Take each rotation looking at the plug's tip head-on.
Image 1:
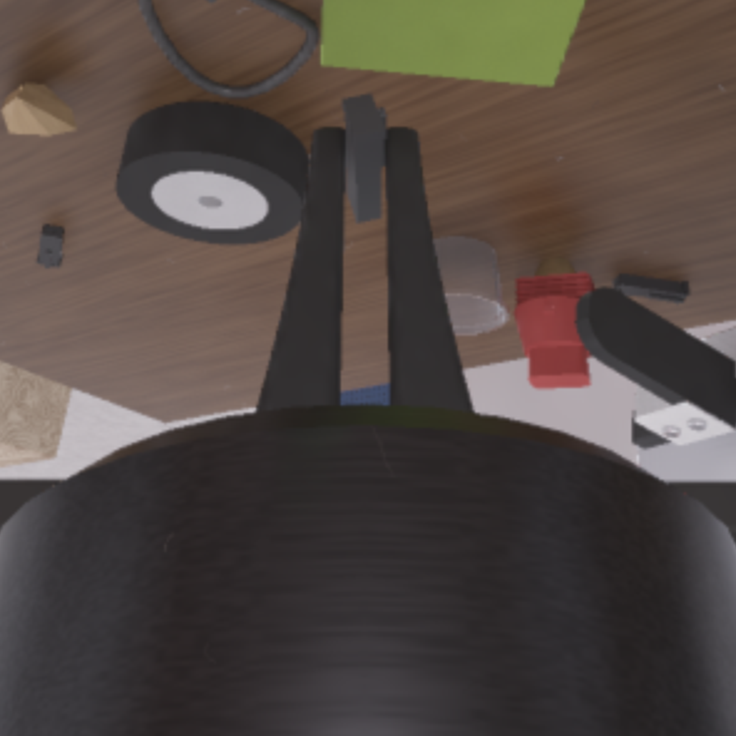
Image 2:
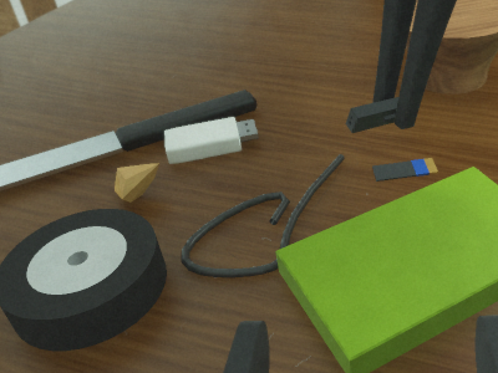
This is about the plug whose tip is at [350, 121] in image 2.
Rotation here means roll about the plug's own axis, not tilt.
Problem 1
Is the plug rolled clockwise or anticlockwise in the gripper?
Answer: Clockwise
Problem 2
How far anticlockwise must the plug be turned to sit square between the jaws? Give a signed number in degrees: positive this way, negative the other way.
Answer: 15
